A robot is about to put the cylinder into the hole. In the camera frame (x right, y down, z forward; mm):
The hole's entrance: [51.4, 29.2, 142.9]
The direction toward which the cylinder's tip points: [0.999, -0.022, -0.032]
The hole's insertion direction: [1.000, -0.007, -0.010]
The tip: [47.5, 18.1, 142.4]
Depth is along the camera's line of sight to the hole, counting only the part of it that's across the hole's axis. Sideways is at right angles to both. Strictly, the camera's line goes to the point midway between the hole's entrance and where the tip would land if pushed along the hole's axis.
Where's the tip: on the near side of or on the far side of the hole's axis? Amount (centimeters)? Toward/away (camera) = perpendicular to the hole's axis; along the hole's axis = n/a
Near side, 0.24 cm
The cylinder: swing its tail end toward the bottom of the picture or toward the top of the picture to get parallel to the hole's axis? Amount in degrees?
Up, 1°
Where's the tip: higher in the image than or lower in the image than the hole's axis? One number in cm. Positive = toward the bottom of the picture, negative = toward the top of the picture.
-1.09
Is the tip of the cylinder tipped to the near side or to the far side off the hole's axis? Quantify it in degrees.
Near side, 1°
